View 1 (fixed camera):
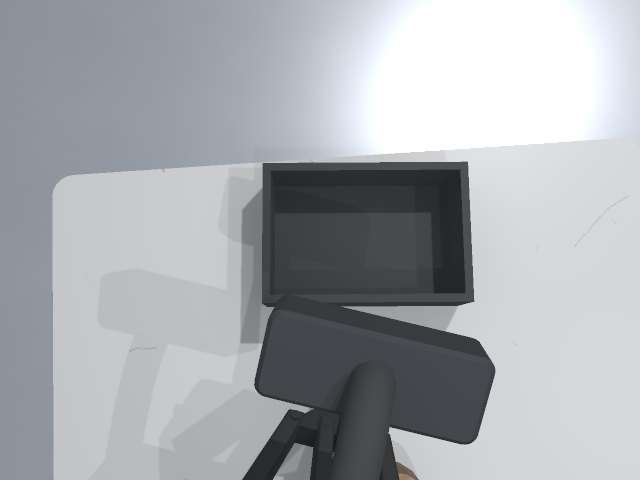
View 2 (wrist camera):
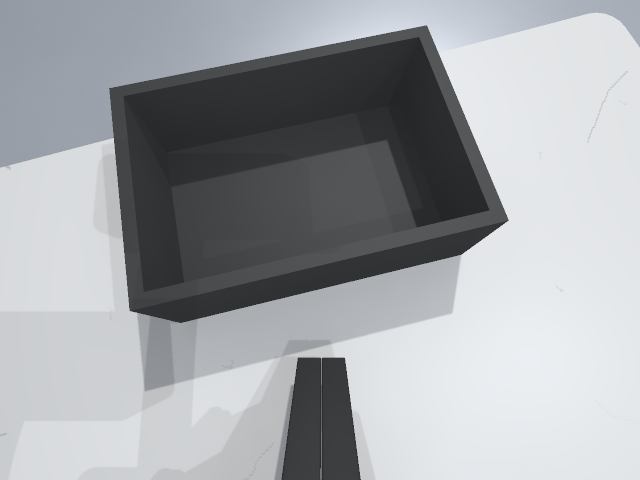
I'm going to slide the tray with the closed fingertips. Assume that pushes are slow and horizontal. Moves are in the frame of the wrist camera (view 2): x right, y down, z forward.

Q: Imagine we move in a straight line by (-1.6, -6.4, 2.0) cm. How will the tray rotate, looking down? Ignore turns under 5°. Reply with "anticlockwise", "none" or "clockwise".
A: clockwise

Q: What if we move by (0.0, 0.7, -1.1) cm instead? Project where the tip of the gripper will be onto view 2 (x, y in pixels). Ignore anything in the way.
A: (321, 412)
